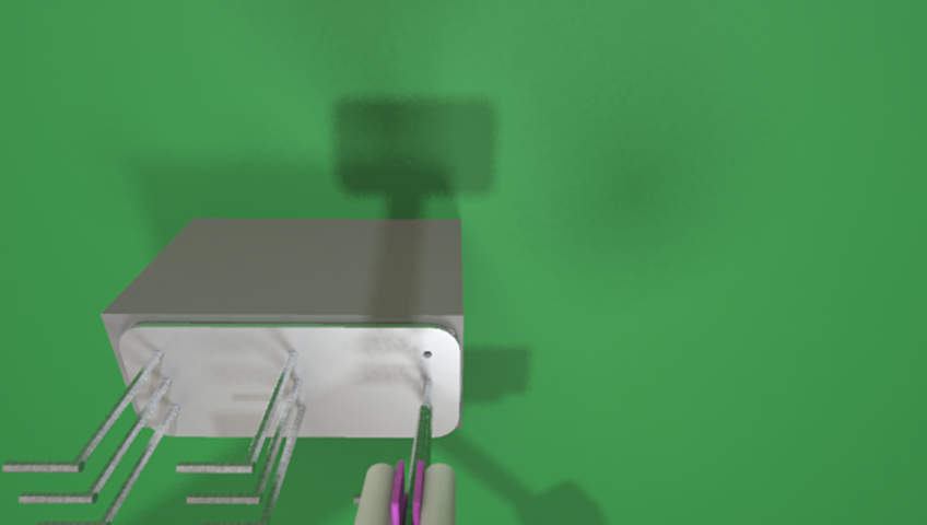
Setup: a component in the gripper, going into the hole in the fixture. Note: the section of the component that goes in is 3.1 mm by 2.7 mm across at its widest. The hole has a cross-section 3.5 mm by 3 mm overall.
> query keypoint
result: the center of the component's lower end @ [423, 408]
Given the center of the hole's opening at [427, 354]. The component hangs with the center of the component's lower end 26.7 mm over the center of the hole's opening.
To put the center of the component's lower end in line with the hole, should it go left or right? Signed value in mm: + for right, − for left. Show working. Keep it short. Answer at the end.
Leading end at [423, 408], hole at [427, 354]
Gap along the axis ≈ 26.7 mm
Pushed straight in, it lands at [427, 353]
Its miss has a component of 0.2 px left
Scale that way ≈ 2.94 px/mm
Offset = 0.2 / 2.94 = 0.1 mm
=> 0.1

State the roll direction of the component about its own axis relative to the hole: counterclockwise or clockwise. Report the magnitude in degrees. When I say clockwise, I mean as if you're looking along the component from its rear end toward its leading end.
Hard to tell from this view: somewhere between 18° clockwise and 17° counterclockwise. A closer look or another angle would help.

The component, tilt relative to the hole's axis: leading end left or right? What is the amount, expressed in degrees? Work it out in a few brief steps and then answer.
Leading end at [423, 408]
30 mm back along its center line: [413, 491]
If it were straight, that would be at [418, 491]
The difference has a component of 5.2 px left
At about 3.95 px/mm, that's 5.2 / 3.95 = 1.3 mm
Its rear end leans asin(1.3 / 30) = 2° that way, so its leading end points right
=> 2° right

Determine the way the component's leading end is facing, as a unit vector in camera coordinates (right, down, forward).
[0.04, -0.48, 0.88]

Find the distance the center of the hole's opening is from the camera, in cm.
19.7 cm

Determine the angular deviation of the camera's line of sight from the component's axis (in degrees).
43

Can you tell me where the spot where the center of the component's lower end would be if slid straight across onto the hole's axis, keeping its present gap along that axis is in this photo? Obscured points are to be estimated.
[423, 409]

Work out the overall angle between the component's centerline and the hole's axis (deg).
3
